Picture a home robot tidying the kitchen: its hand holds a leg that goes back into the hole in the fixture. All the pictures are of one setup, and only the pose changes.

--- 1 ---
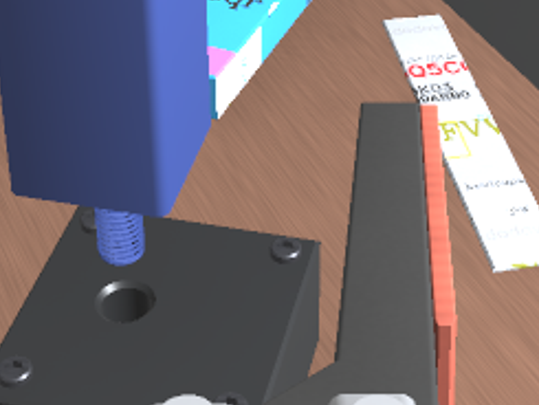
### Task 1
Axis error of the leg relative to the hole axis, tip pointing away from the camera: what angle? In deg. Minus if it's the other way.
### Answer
0

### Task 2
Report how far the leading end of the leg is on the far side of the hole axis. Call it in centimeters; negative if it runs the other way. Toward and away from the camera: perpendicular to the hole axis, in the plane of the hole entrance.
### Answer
0.00

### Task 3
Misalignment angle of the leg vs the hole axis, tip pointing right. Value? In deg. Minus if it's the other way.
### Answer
0

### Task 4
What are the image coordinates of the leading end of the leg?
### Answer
[121, 251]

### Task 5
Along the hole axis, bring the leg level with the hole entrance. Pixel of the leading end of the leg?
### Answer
[125, 301]

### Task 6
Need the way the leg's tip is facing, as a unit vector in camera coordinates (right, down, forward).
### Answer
[-0.03, 0.86, 0.51]

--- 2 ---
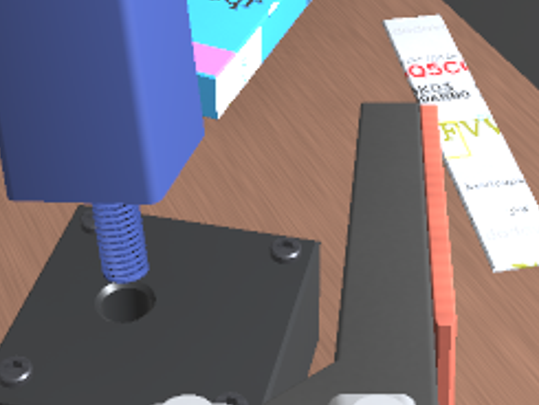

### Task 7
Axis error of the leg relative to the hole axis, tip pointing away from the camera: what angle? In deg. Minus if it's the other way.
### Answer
-12

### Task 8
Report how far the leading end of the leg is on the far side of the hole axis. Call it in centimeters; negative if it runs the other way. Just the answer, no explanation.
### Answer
-0.25

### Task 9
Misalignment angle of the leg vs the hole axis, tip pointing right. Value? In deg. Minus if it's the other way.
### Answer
4

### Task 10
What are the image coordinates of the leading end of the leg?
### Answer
[126, 272]

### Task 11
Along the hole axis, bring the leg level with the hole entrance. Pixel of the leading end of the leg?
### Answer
[128, 311]

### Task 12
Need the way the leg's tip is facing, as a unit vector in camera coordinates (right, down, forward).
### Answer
[0.08, 0.94, 0.34]

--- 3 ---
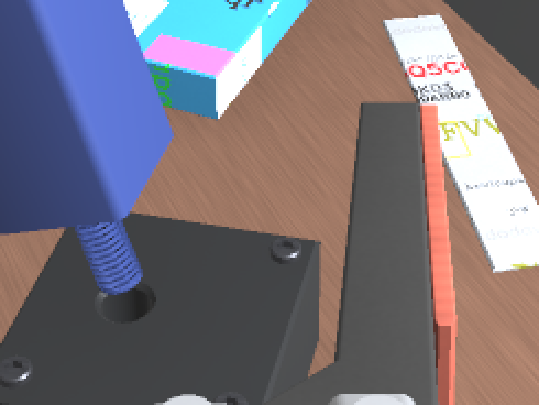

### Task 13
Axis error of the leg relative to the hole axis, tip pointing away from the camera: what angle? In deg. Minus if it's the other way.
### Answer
-11

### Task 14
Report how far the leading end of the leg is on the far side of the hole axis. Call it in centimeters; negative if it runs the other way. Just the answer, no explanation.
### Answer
-0.13

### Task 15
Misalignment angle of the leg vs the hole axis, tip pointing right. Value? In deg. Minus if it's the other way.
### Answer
15

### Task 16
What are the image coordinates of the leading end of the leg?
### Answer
[121, 281]

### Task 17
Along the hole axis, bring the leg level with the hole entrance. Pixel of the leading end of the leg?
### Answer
[123, 306]

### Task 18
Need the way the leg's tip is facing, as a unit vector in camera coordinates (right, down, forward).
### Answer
[0.26, 0.88, 0.39]

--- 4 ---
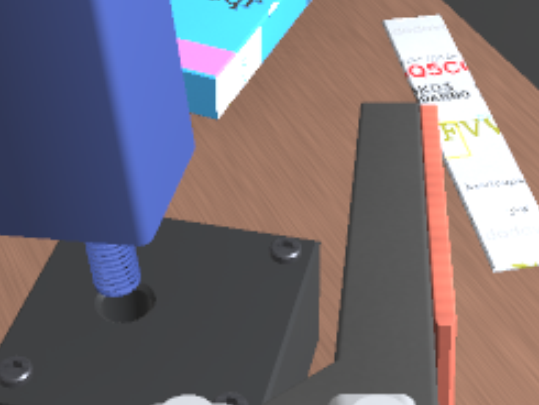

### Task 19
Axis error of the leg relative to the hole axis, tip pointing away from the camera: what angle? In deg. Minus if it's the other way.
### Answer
-1

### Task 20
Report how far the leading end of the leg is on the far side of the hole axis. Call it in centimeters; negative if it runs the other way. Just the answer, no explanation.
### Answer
-0.49

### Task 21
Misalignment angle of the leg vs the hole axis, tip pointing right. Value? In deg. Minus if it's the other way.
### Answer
6

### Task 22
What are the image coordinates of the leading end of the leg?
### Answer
[117, 282]

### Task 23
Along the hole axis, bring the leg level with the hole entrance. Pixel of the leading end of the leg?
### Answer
[121, 321]

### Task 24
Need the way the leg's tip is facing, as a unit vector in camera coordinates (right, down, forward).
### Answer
[0.07, 0.86, 0.51]

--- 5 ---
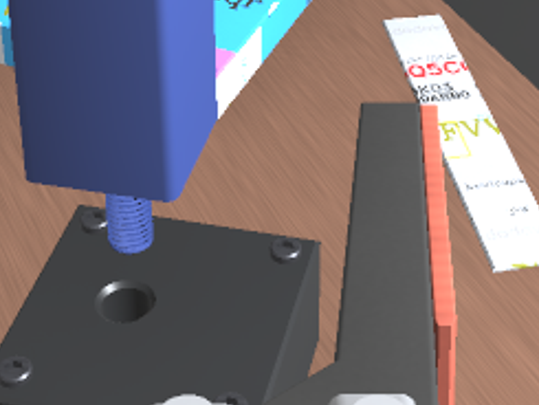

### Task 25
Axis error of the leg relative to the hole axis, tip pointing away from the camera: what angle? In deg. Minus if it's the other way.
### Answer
-2

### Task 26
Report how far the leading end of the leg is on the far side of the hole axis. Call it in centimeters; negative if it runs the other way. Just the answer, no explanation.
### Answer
0.67

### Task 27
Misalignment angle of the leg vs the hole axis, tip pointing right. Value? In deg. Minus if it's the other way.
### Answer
0

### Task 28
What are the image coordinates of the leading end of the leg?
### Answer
[131, 240]

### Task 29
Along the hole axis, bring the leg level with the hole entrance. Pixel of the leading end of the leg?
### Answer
[133, 274]

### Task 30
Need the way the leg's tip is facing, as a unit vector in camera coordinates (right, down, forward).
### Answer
[-0.03, 0.87, 0.49]

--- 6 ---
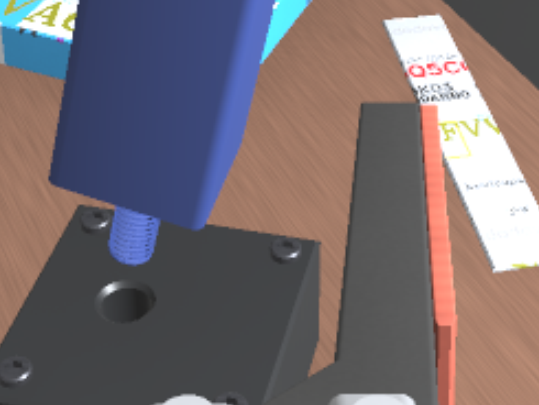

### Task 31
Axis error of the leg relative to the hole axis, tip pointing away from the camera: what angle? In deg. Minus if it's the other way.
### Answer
3

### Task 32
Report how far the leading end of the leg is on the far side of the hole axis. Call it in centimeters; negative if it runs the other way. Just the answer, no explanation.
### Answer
0.19

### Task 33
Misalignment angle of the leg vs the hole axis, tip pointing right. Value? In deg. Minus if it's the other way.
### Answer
-11

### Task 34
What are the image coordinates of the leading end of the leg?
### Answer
[130, 250]

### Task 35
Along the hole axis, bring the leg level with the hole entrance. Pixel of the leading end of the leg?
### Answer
[133, 292]

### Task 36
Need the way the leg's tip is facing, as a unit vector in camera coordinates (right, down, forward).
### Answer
[-0.24, 0.83, 0.51]

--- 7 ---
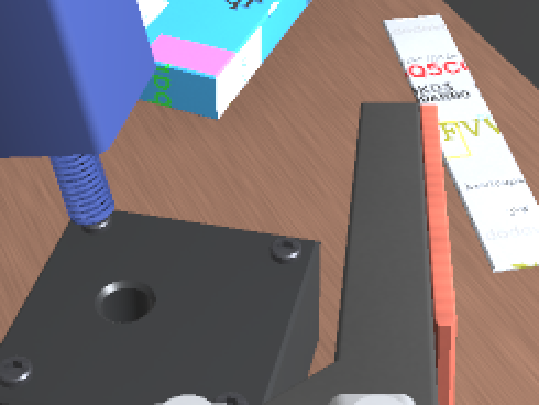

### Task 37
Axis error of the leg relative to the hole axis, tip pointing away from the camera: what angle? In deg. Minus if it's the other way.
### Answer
-6

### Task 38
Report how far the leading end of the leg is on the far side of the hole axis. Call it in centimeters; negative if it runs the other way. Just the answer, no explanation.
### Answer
0.11

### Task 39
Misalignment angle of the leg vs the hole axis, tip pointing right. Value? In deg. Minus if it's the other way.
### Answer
11

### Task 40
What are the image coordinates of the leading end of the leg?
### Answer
[92, 212]

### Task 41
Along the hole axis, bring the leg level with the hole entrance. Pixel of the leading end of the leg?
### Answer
[100, 299]

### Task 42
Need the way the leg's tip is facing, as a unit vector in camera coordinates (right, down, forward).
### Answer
[0.17, 0.88, 0.45]

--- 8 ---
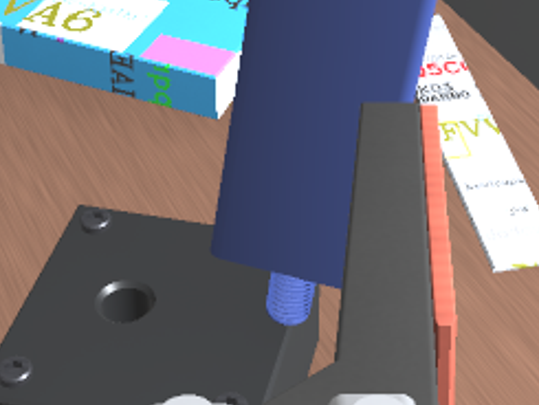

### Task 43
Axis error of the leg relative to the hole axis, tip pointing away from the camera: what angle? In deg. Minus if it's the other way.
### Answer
3

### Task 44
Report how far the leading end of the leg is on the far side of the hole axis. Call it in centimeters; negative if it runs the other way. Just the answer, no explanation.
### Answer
-0.65

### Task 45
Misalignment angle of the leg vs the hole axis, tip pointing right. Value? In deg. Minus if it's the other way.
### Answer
-7

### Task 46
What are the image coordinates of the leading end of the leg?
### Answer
[287, 309]

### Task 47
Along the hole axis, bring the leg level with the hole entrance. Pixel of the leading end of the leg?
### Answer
[287, 317]

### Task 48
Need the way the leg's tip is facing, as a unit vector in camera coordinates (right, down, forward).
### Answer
[-0.17, 0.83, 0.53]
